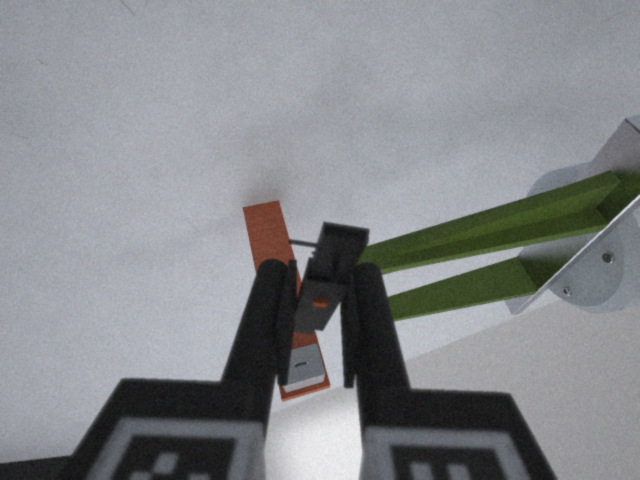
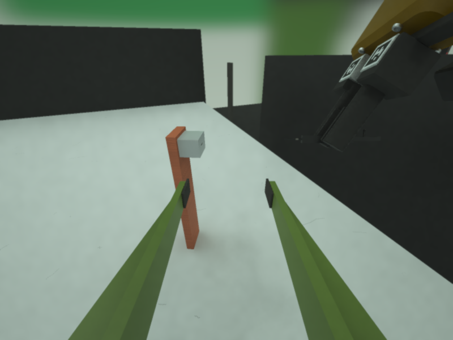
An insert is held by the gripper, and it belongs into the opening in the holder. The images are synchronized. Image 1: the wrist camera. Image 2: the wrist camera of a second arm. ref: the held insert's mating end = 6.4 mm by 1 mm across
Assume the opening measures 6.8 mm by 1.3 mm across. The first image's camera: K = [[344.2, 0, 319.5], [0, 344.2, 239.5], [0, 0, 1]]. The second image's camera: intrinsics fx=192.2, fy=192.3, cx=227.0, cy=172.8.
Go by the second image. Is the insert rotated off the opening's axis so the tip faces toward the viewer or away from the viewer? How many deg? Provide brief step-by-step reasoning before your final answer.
If it were straight, the insert would be seen about 100° from end-on
It's seen about 92° from end-on
Its tail end leans 100 - 92 = 8° toward the viewer, so its tip points away from the viewer
Answer: 8 degrees away
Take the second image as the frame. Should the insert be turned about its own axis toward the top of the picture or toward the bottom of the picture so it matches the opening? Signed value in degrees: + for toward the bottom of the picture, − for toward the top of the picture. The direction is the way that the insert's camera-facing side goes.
20
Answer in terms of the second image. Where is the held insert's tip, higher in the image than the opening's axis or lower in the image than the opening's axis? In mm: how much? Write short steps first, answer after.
Tip at [283, 139], opening at [202, 144]
Gap along the axis ≈ 65.0 mm
Pushed straight in, it lands at [201, 137]
Its miss has a component of 7.0 px toward the top of the picture
Scale that way ≈ 1.25 px/mm
Offset = 7.0 / 1.25 = 5.6 mm
Answer: 5.6 mm higher
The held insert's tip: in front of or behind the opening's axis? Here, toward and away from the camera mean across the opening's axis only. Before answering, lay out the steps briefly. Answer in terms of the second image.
The second image: tip at [283, 139], opening at [202, 144]
The first image: tip at [303, 332], opening at [300, 364]
Let g be the gap along the axis, d the offset away from the second image's camera, and s the offset downward in the second image
s ≈ -5.6 mm
In the second image it looks 62.4 mm out along the axis: 0.97 g + 0.24 d = 62.4
In the first image it looks 1.8 mm across the axis (right is positive): -0.97 d + 0.24 s = 1.8
Solving: g = 65.1 mm, d = -3.2 mm
Answer: In front
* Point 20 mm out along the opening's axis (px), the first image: [299, 352]
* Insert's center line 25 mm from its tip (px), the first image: [314, 305]
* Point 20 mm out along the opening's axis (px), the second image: [226, 144]
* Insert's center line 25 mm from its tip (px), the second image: [319, 139]
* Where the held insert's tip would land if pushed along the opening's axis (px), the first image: [305, 376]
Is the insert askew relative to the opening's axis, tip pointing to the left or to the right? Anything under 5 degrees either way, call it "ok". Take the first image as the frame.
Left
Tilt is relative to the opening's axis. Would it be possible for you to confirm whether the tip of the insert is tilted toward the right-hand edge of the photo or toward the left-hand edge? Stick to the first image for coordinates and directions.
It is tilted toward the left-hand edge.
